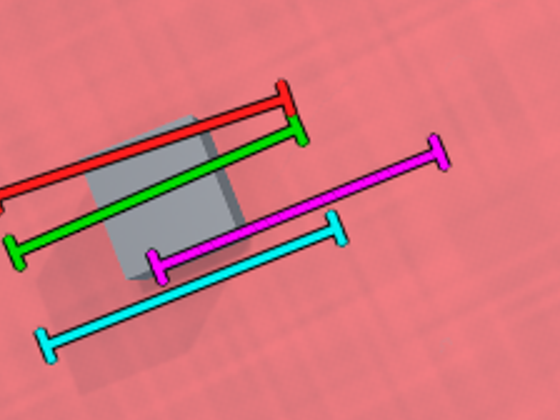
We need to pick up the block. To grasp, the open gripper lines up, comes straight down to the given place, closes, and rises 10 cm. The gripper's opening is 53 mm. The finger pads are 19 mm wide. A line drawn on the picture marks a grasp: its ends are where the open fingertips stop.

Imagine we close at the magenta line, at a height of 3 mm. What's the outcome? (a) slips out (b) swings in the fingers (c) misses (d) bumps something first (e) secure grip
d
